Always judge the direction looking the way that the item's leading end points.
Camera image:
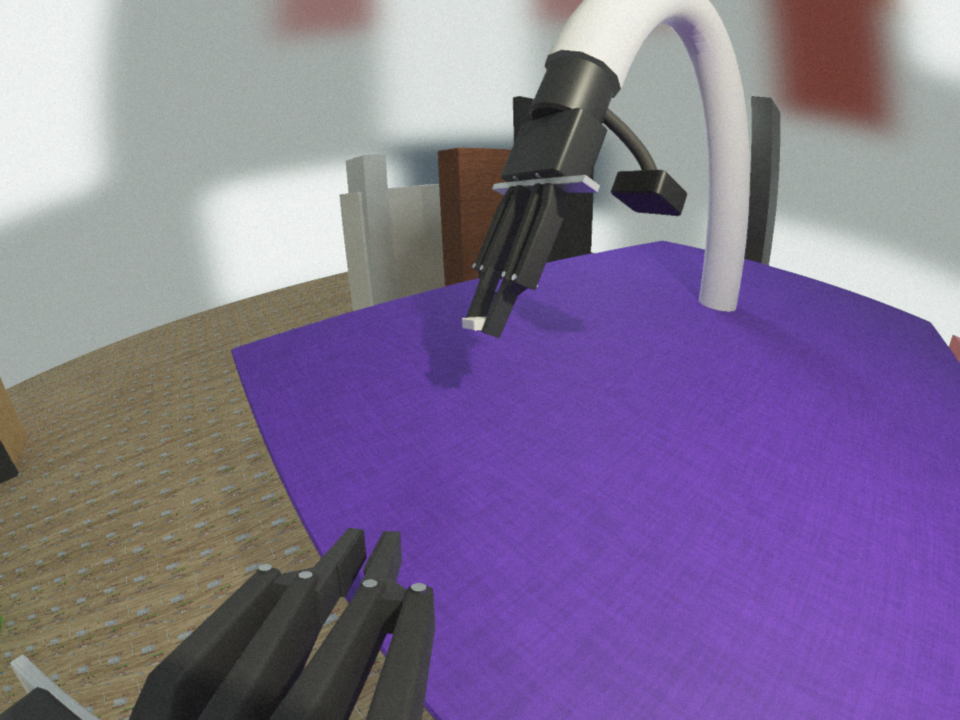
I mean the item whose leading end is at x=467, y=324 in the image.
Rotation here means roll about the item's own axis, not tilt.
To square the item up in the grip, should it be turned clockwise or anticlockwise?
Anticlockwise
